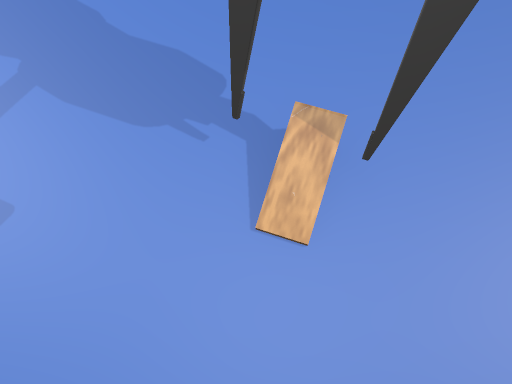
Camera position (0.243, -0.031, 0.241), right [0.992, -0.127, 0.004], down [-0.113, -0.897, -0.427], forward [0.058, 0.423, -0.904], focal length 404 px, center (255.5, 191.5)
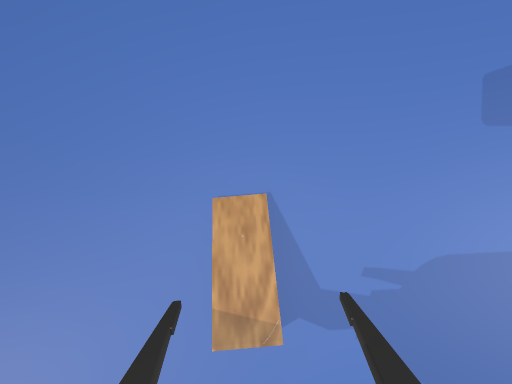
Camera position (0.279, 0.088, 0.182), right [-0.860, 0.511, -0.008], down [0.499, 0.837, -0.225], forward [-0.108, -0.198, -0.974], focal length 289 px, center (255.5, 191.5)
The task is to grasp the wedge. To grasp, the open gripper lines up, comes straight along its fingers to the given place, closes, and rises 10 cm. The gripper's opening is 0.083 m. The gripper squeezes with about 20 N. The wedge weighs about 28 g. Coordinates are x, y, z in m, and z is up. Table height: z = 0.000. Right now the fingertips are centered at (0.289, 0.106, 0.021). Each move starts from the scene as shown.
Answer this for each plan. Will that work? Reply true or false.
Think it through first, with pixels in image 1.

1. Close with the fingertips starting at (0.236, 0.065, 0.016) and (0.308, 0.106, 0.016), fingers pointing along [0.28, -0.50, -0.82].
Open fingertips: (223, 209) and (327, 139)
Their height above the table: 0.016 m
Way in: a finger hits the wedge at (322, 112).
Answer: false

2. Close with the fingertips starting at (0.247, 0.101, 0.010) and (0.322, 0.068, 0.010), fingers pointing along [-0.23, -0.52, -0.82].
Open fingertips: (234, 160) and (360, 193)
Their height above the table: 0.010 m
Way in: clear.
The fingers overlap it by 0.014 m from their tips.
Width at the pads: 0.034 m
Once gripped, the pads press on it head-on.
Weight: about 28 g
Center of mass: (305, 161)
The pads can hold that.
Answer: true

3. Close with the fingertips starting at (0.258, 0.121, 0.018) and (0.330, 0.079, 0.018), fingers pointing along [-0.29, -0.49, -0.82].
Open fingertips: (249, 127) and (370, 171)
Their height above the table: 0.018 m
Way in: clear.
The fingers overlap it by 0.011 m from their tips.
Width at the pads: 0.034 m
Once gripped, the pads press on it about 5° from head-on.
Weight: about 28 g
Center of mass: (305, 161)
The pads can hold that.
Answer: true

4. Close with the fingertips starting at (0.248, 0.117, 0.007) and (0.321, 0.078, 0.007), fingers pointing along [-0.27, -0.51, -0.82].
Open fingertips: (233, 143) and (352, 182)
Their height above the table: 0.007 m
Way in: clear.
The fingers overlap it by 0.025 m from their tips.
Width at the pads: 0.033 m
Once gripped, the pads press on it head-on.
Weight: about 28 g
Center of mass: (305, 161)
The pads can hold that.
Answer: true

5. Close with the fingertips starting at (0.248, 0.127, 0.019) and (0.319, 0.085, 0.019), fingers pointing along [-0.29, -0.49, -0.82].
Open fingertips: (231, 121) and (351, 164)
Their height above the table: 0.019 m
Way in: clear.
The fingers overlap it by 0.010 m from their tips.
Width at the pads: 0.035 m
Once gripped, the pads press on it about 10° from head-on.
Weight: about 28 g
Center of mass: (305, 161)
The pads can hold that.
Answer: true

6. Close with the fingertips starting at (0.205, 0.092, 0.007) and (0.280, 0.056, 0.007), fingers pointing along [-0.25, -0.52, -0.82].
Open fingertips: (173, 183) and (296, 221)
Their height above the table: 0.007 m
Way in: a finger hits the wedge at (299, 216).
Answer: false
